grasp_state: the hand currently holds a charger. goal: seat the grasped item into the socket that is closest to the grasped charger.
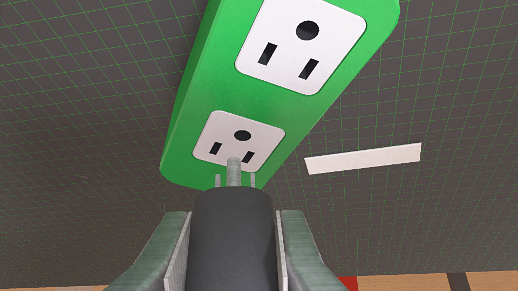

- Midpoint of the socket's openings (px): (236, 145)
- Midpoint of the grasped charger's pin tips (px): (234, 169)
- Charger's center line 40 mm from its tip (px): (233, 280)
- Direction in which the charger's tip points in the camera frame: [-0.03, -0.77, 0.64]
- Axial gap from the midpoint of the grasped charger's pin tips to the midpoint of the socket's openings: 6 mm
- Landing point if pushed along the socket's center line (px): (236, 155)

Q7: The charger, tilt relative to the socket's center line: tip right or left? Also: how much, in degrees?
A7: Left, 3.6 deg

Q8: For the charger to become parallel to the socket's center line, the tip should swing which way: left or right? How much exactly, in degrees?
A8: Right, 3.6 deg

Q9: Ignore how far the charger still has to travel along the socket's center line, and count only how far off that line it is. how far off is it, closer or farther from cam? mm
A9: farther, 6 mm

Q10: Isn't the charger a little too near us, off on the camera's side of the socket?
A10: No

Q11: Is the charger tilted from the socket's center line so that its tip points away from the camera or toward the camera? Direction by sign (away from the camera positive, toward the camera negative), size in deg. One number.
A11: 1.7

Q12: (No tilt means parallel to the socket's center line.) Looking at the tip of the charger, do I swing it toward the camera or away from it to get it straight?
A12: Toward

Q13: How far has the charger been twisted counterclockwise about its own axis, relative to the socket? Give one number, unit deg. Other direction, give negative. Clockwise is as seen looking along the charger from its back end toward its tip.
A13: 23.5

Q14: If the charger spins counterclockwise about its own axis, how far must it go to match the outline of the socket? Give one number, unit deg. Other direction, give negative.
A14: -23.5
